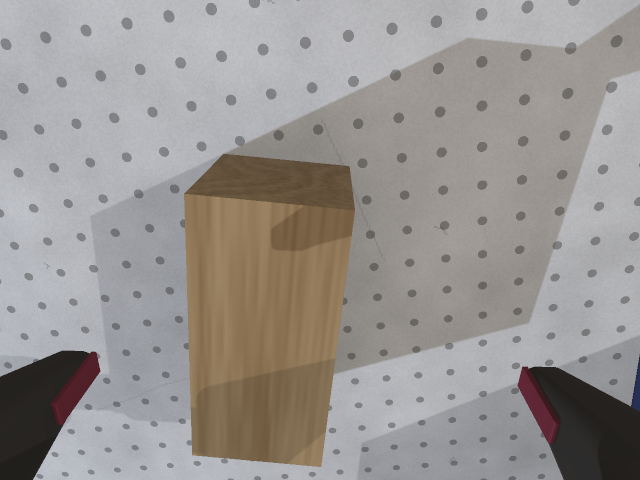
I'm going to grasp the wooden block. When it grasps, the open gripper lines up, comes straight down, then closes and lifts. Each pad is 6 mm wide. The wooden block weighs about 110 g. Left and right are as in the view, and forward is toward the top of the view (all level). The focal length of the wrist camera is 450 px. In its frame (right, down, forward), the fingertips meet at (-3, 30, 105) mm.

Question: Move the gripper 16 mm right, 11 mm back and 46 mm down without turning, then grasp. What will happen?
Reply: A finger hits the wooden block on the way in.
